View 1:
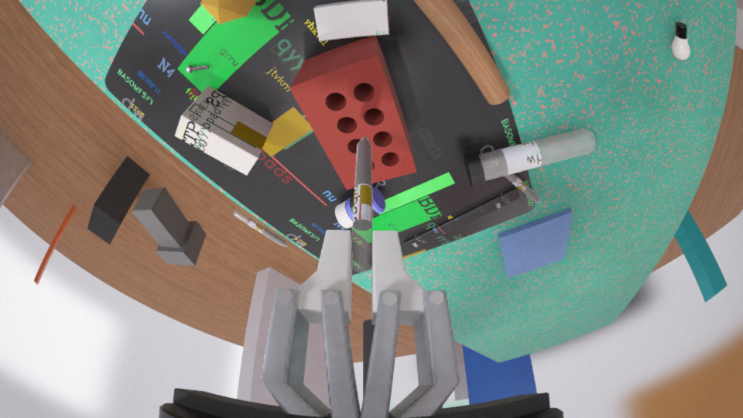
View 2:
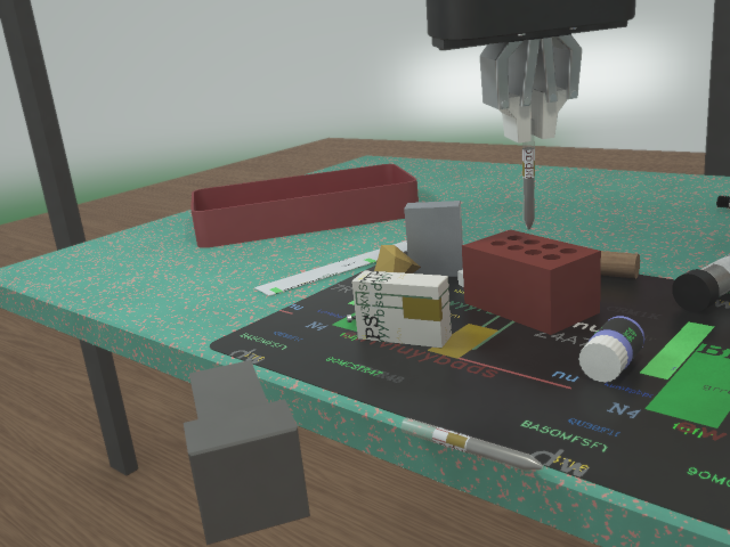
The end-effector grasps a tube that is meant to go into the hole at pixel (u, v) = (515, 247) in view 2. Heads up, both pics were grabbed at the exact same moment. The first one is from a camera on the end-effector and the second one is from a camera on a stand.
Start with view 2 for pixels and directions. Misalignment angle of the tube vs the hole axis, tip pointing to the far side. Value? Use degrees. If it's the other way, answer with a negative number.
3
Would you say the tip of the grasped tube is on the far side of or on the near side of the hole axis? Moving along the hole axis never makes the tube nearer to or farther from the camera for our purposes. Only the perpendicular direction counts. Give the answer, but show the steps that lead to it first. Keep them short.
View 2: tip at [529, 230], hole at [515, 247]
View 1: tip at [364, 137], hole at [346, 125]
Let g be the gap along the axis, d the offset away from view 2's camera, and s the offset to the right in view 2
s ≈ 9.7 mm
In view 2 it looks 12.0 mm out along the axis: 0.95 g + 0.31 d = 12.0
In view 1 it looks 5.7 mm out along the axis: 0.53 g - 0.8 d + 0.29 s = 5.7
Solving: g = 11.4 mm, d = 3.9 mm
=> far side
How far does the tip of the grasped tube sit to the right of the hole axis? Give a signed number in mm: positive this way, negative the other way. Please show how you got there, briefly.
Tip at [529, 230], hole at [515, 247]
Gap along the axis ≈ 11.4 mm
Pushed straight in, it lands at [529, 245]
Its miss has a component of 14.1 px right
Scale that way ≈ 1.45 px/mm
Offset = 14.1 / 1.45 = 9.7 mm
=> 9.7
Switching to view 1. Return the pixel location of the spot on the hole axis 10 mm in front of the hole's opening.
[345, 134]
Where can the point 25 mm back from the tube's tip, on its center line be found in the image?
[364, 169]
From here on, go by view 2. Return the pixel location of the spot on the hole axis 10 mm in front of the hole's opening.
[515, 234]
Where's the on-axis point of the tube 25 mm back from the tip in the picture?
[528, 195]
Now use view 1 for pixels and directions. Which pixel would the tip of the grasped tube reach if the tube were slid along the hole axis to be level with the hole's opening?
[365, 126]
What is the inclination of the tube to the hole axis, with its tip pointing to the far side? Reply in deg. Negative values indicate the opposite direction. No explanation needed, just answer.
-3
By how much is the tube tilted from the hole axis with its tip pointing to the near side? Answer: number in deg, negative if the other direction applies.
3
